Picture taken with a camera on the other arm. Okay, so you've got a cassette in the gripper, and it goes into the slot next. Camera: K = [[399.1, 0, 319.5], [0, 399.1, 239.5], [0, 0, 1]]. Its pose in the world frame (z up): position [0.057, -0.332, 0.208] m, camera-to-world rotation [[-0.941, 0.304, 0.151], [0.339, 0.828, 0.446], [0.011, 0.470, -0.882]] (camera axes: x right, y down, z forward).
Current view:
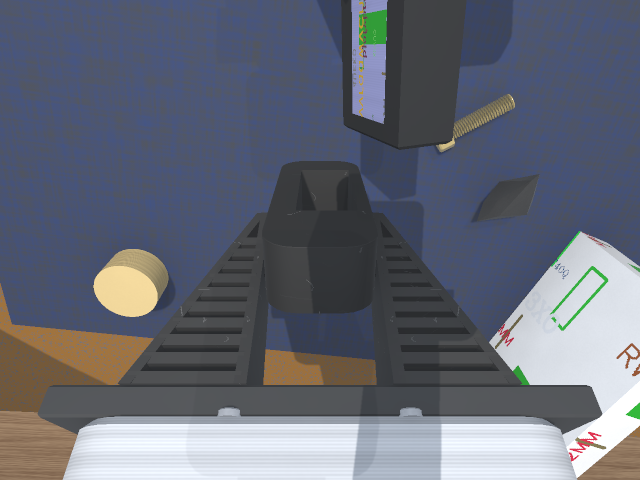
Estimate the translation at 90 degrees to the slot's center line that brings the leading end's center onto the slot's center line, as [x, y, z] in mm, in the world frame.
[16.7, -6.1, 1.1]
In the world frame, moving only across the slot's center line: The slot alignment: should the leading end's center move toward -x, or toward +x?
+x
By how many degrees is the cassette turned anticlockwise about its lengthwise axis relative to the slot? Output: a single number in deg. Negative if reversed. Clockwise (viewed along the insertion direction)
18.6
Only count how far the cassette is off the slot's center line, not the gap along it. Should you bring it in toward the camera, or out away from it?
In toward the camera
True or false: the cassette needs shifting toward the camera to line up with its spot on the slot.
True
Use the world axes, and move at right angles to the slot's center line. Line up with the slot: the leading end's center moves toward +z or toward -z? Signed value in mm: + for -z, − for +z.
-1.1
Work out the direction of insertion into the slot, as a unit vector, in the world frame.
[0.34, 0.94, 0.03]
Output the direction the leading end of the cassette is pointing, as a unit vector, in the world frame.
[0.30, 0.95, 0.03]
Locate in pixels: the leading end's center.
(391, 134)
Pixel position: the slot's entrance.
(325, 187)
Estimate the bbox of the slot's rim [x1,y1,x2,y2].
[295, 170, 357, 210]
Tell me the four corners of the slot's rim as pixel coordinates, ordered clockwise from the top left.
(301, 170), (348, 170), (357, 210), (295, 210)
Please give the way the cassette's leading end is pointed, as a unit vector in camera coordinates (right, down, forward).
[0.04, 0.90, 0.44]
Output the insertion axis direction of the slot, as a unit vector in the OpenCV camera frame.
[0.00, 0.90, 0.44]
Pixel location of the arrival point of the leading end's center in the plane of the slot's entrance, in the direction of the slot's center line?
(387, 186)
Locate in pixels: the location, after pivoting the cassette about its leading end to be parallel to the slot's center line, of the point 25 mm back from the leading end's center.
(399, 31)
